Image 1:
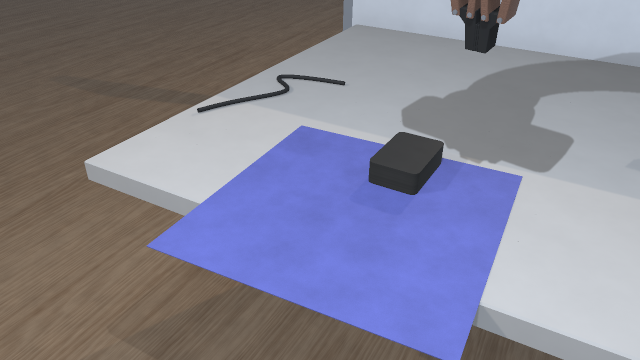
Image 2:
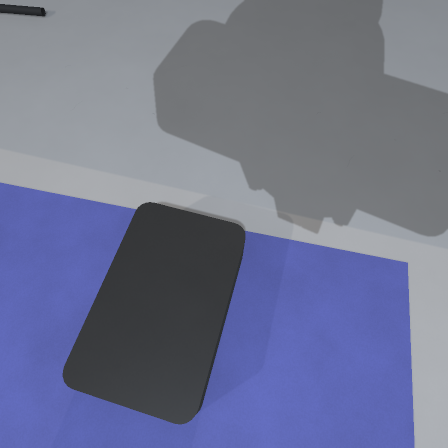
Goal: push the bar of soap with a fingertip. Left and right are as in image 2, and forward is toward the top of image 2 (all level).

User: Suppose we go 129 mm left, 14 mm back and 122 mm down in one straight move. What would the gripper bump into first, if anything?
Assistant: Nothing
